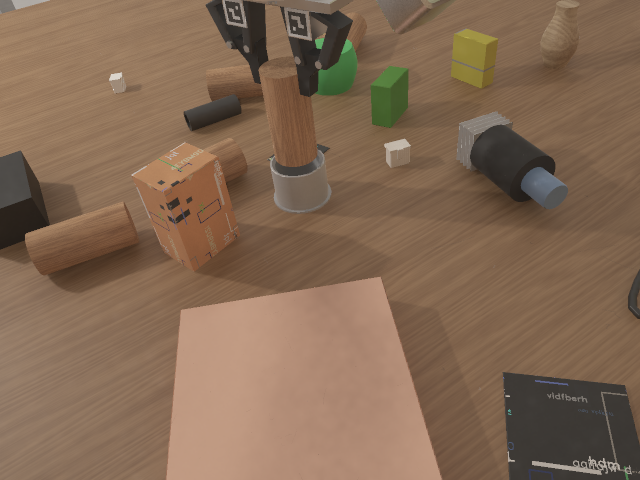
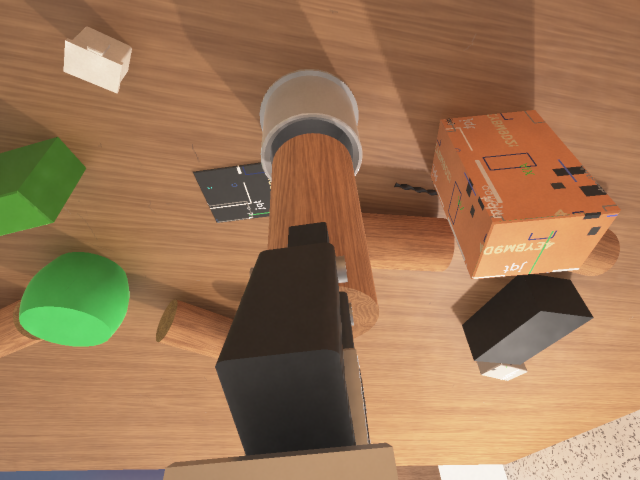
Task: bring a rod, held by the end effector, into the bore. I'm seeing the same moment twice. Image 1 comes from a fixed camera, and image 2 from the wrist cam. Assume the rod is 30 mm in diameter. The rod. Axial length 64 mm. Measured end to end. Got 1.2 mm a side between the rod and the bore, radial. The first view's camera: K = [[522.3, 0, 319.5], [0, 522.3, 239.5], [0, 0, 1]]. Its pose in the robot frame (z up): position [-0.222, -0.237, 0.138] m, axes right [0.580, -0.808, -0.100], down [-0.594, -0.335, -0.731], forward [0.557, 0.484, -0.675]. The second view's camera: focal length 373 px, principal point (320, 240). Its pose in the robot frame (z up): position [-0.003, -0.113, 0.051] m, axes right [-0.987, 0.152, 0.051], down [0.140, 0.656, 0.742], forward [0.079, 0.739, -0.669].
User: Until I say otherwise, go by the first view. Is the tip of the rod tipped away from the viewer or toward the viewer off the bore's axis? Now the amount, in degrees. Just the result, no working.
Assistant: 0 degrees
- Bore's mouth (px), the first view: (297, 160)
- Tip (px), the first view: (296, 154)
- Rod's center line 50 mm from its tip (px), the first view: (286, 88)
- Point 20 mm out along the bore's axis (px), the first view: (293, 136)
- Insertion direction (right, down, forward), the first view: [0.10, 0.73, 0.67]
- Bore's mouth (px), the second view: (311, 160)
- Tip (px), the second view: (312, 168)
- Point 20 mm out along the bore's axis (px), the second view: (314, 194)
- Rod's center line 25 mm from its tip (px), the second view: (315, 214)
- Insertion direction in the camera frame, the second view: [-0.05, -0.74, 0.67]
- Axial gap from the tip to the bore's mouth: 5.2 mm
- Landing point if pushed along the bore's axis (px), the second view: (311, 160)
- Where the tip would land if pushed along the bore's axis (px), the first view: (297, 160)
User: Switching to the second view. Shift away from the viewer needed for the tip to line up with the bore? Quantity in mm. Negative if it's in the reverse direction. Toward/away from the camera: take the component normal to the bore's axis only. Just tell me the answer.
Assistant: 0.0
